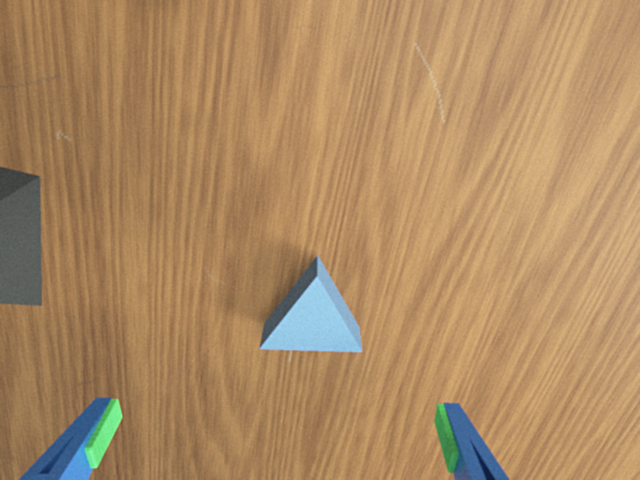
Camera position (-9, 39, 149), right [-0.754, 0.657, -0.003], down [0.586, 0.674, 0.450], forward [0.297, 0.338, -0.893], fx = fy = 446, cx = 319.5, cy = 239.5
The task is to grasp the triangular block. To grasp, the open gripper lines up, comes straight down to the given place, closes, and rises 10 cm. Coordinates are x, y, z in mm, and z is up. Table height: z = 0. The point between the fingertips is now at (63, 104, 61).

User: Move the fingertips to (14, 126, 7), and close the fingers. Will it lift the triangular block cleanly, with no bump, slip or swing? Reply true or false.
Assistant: false
